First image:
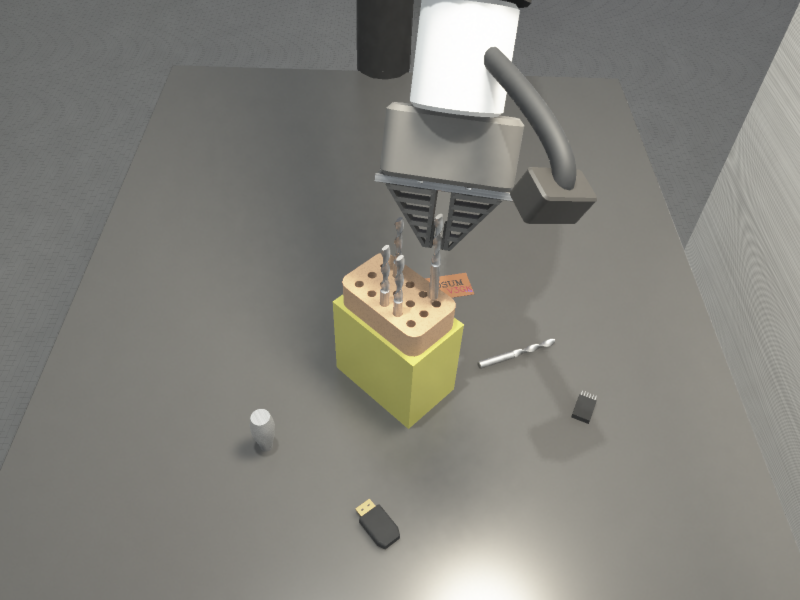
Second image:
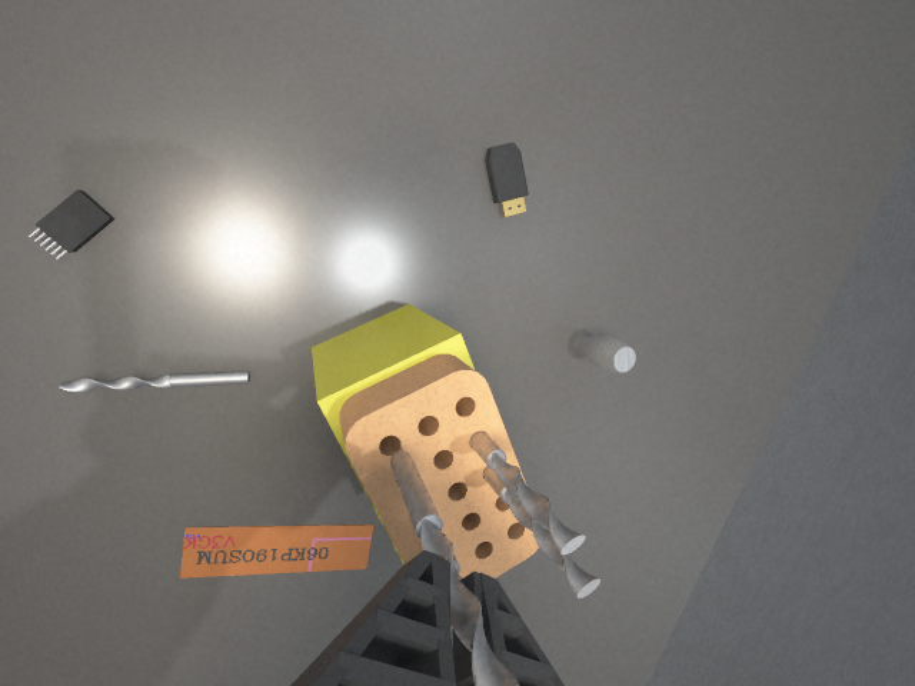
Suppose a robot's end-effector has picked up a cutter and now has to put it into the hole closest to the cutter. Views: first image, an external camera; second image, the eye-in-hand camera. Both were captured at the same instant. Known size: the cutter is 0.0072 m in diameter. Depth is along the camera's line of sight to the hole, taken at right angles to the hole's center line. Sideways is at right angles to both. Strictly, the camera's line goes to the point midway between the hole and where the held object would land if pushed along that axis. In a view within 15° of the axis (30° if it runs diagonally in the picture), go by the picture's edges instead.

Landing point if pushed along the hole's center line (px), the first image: (432, 302)
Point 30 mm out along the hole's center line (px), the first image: (439, 277)
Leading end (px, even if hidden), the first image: (433, 297)

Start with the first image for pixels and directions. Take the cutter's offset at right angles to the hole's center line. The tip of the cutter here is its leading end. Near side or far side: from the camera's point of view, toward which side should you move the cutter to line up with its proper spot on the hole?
Near side

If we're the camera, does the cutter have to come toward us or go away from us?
toward us
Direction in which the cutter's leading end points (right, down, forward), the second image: [-0.32, -0.25, 0.91]
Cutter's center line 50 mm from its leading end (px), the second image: (445, 565)
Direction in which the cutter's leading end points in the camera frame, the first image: [-0.01, 0.69, 0.72]
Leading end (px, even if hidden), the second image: (400, 459)
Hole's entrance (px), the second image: (390, 446)
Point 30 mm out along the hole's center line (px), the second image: (410, 490)

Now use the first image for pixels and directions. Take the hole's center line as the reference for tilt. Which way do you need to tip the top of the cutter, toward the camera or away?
toward
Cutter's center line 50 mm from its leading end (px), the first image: (436, 249)

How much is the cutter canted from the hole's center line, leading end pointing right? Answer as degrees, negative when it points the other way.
1

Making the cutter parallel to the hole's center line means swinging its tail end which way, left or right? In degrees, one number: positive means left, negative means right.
-1
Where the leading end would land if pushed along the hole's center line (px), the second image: (396, 450)
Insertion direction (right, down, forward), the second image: [-0.32, -0.21, 0.92]
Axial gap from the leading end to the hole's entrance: 7 mm
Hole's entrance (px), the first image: (436, 303)

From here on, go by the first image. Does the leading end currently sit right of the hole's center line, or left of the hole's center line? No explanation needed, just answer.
Left

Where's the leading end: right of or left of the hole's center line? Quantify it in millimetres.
Left, 3 mm

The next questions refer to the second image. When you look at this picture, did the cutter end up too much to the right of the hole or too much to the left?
right
